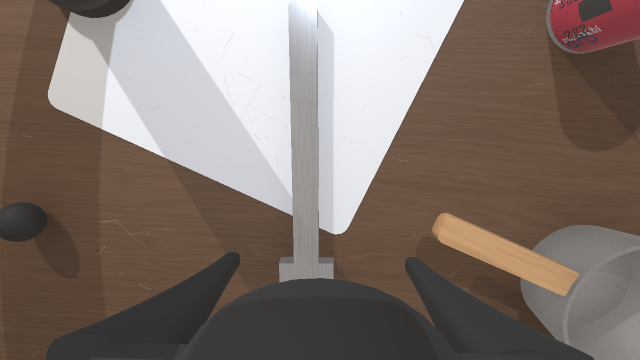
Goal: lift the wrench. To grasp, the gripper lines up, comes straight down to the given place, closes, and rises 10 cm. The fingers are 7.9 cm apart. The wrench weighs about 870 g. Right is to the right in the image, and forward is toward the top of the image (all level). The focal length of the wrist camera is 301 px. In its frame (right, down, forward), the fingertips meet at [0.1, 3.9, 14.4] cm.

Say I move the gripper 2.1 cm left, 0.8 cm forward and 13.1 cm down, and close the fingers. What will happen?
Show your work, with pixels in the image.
Open fingertips: [257, 186] and [344, 188]
Their height above the table: 2.0 cm
Way in: clear.
Between the pads: nothing. They close 0.6 cm short of it.
Answer: The fingers miss it, and close on air.

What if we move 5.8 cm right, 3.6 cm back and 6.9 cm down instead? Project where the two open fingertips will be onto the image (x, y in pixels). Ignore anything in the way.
[348, 265] and [458, 268]

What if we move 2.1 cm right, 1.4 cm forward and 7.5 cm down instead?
[298, 194] and [409, 197]
